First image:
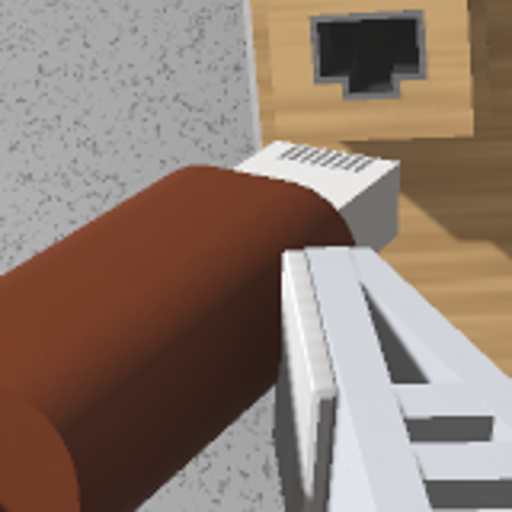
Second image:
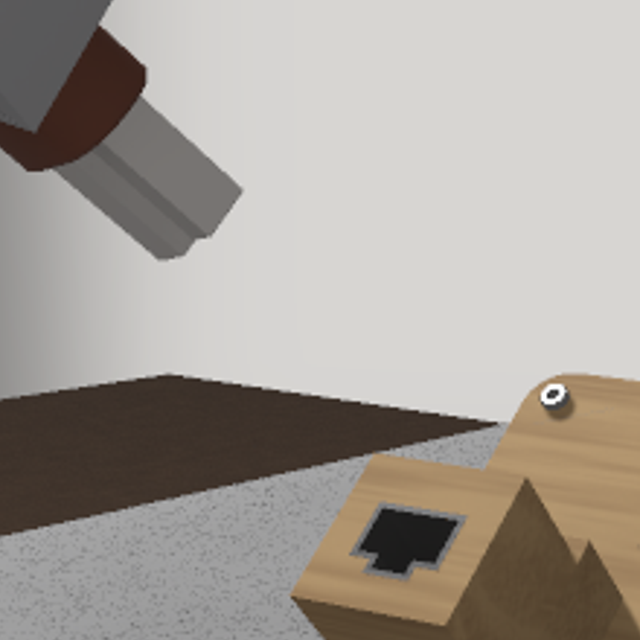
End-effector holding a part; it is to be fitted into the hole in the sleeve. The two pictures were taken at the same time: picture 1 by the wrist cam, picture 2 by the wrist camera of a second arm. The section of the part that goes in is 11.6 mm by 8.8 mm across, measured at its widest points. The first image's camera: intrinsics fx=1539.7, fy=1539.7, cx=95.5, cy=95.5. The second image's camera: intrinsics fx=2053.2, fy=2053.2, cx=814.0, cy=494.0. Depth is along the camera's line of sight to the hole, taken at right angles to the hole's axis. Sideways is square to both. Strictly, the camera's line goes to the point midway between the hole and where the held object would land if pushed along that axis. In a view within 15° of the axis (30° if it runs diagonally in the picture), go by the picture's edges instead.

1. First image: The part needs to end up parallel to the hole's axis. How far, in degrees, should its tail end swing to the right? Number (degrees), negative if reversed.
21
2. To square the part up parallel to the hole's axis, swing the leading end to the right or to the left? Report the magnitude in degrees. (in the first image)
left, 21°
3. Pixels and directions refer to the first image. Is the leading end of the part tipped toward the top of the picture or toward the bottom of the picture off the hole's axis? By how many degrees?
up, 4°
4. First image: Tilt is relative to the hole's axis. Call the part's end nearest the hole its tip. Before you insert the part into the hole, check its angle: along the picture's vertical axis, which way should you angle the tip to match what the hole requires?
Down
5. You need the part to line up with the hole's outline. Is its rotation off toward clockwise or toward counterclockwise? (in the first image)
It's off toward clockwise.
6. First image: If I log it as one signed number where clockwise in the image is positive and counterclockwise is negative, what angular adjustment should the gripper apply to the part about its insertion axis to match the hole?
-5°
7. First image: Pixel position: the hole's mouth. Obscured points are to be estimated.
(368, 47)
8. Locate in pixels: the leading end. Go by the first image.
(337, 186)
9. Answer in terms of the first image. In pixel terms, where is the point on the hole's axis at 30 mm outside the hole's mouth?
(349, 112)
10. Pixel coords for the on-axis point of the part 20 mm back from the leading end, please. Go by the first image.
(222, 271)
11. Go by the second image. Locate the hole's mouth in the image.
(408, 535)
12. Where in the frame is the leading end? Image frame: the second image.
(200, 220)
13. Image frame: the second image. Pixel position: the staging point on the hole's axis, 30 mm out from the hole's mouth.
(302, 381)
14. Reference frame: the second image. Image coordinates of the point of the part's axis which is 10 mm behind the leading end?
(128, 156)
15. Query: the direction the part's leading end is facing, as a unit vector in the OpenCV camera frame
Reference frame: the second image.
[0.58, 0.59, 0.56]
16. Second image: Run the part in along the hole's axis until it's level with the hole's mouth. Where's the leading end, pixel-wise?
(415, 534)
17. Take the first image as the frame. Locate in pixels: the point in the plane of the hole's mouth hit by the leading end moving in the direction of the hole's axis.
(375, 44)
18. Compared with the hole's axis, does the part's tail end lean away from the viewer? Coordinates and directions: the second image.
yes
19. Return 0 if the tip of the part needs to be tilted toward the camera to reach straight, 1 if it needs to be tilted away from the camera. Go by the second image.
1
